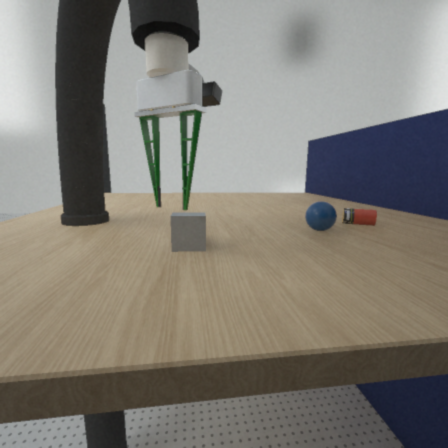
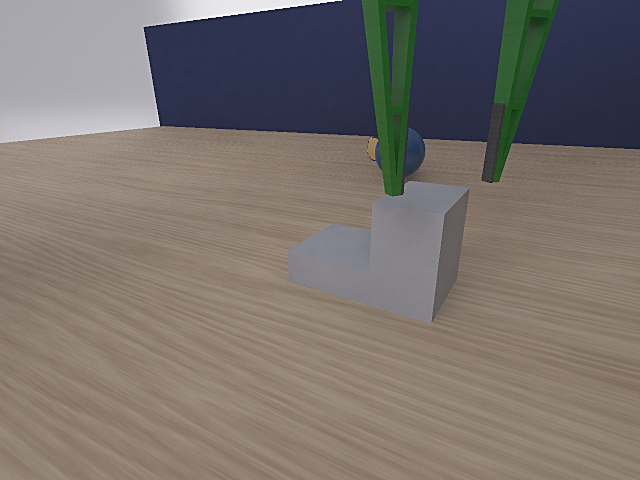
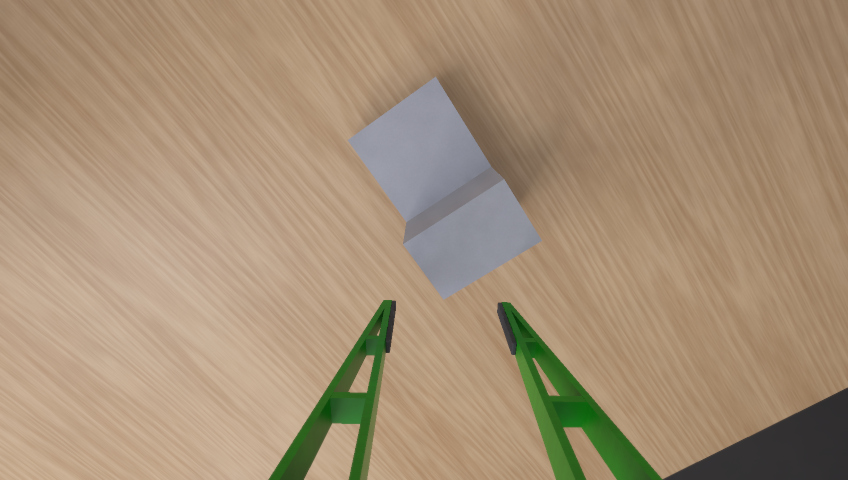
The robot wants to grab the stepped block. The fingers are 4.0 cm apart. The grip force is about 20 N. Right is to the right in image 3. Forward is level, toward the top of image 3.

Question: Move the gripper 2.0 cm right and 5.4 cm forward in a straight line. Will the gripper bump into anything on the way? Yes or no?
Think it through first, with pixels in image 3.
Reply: Path of the gripper's tip: (446, 306) to (505, 169)
Height above the table: 5.9 cm to 5.9 cm
Nothing is in the way.
Answer: No
